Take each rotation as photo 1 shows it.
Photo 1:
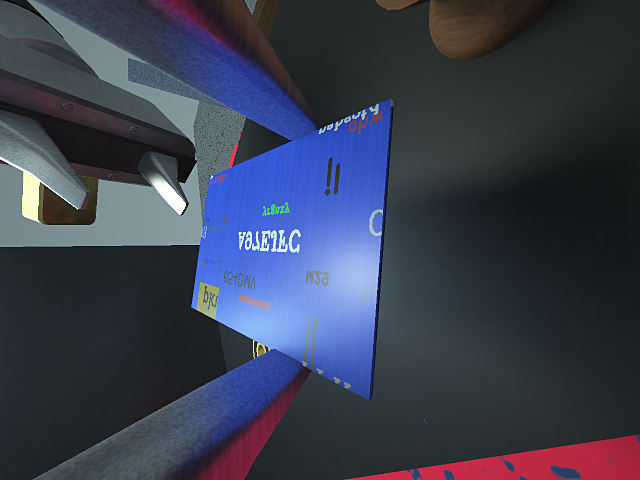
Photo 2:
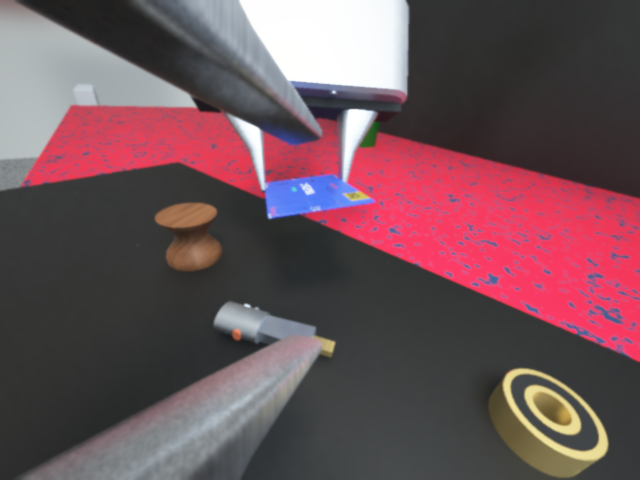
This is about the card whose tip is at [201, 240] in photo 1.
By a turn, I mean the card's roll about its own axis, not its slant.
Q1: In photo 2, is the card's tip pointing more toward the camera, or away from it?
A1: Toward
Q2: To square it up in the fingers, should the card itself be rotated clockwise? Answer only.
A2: No
